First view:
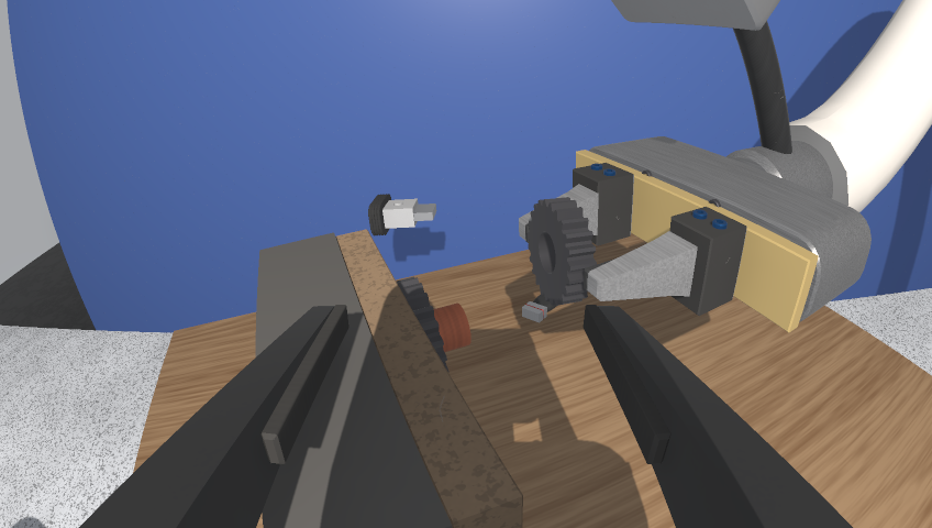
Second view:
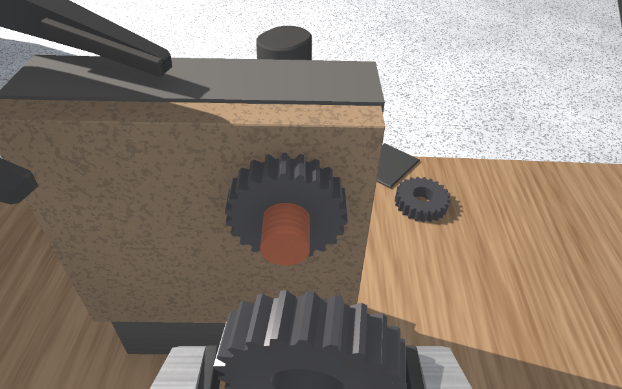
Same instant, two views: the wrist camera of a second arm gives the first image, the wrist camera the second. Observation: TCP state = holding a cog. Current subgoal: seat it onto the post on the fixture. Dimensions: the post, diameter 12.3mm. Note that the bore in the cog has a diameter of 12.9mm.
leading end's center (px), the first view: (546, 252)
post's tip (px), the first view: (462, 324)
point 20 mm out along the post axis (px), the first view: (526, 305)
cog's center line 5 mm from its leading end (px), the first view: (561, 250)
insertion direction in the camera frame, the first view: [-0.93, 0.23, -0.30]
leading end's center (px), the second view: (314, 340)
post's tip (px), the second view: (284, 250)
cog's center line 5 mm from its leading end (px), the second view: (310, 367)
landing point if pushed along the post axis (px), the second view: (313, 217)
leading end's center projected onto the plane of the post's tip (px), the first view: (450, 277)

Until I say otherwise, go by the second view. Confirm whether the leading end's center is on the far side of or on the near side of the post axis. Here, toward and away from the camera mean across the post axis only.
near side

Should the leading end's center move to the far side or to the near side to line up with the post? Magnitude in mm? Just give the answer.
far side, 11.8 mm

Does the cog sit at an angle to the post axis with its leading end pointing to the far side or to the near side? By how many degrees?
near side, 2.8°

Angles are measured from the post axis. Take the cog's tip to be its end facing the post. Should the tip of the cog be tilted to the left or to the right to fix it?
The tip should be tilted to the left.

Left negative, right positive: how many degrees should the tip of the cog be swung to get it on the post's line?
-7.3°

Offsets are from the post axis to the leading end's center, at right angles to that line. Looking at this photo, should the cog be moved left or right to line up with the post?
It should be moved left.

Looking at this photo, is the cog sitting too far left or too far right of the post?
It's sitting too far right.

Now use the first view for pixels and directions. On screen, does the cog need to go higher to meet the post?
No

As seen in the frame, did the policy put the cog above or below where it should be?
Above

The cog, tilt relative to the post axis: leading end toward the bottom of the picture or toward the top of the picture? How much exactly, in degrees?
up, 6.2°

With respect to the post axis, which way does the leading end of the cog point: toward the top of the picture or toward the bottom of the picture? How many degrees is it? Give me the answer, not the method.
up, 6.2°
